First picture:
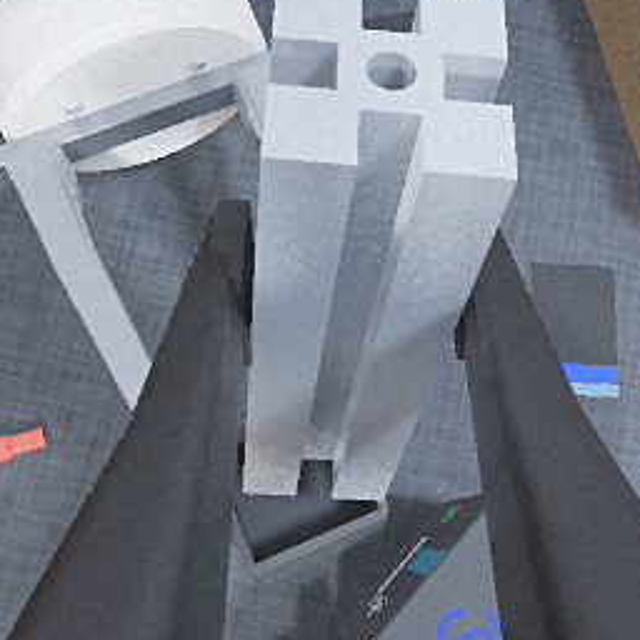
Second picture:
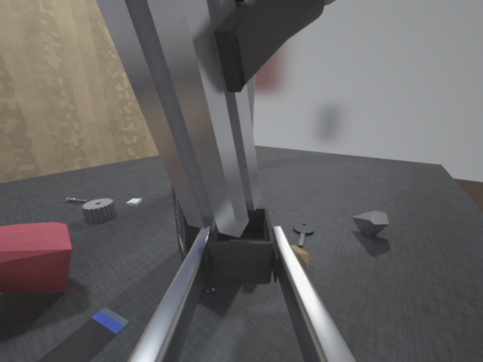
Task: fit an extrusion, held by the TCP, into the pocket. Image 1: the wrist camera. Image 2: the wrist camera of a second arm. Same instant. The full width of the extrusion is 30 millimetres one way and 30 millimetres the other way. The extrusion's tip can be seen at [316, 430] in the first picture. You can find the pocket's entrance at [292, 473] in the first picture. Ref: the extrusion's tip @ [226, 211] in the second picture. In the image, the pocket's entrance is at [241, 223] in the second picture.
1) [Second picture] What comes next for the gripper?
Tilt the extrusion's tail end 9.5 degrees right and 5.8 degrees away from the camera, pivoting on its tip. Twist it 25.2 degrees counterclockwise, as seen from its tail end. Shift the extrusion 8.3 mm right and 4.1 mm away from the camera. Then slide it straight in.

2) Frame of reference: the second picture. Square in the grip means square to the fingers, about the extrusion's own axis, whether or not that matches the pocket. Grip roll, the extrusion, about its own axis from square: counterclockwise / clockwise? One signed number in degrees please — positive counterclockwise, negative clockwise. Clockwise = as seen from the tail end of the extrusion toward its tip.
-2.9
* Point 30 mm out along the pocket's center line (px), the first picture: [285, 446]
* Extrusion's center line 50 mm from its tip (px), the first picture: [338, 325]
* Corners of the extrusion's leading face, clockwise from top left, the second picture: [217, 191], [261, 198], [239, 237], [188, 225]
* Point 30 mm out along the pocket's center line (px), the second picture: [241, 176]
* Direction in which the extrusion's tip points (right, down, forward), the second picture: [0.16, 0.83, 0.53]
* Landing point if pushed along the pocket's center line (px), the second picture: [227, 227]
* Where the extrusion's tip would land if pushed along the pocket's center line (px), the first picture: [317, 441]

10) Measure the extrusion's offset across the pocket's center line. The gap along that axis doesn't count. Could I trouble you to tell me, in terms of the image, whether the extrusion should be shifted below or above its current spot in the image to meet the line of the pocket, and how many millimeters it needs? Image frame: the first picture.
Below, 7.3 mm

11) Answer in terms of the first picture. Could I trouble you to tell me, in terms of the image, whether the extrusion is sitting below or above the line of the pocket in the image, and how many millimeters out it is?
Above, 7.3 mm

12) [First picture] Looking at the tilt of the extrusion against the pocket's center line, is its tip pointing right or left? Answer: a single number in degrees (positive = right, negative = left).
-6.0
